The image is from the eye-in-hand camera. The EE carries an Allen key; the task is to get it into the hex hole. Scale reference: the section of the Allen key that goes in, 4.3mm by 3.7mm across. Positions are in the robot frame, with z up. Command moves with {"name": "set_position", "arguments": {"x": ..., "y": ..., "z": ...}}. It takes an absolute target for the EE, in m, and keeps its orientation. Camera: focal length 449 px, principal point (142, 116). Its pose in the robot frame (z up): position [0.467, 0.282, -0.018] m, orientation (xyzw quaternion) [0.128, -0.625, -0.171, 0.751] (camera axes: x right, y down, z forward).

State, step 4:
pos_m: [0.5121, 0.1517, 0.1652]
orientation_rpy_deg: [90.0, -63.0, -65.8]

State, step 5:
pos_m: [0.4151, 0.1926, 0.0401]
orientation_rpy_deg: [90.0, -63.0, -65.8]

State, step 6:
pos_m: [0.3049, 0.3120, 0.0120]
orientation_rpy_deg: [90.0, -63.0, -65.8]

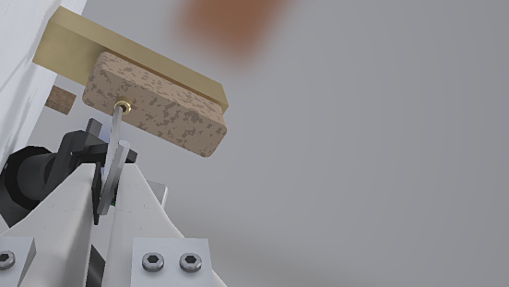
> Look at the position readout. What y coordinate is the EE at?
0.3120 m
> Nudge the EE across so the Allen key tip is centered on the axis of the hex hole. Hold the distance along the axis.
{"name": "set_position", "arguments": {"x": 0.3050, "y": 0.3118, "z": 0.0138}}
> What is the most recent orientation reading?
[90.0, -63.0, -65.8]
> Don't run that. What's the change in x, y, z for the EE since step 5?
[-0.1102, 0.1194, -0.0281]
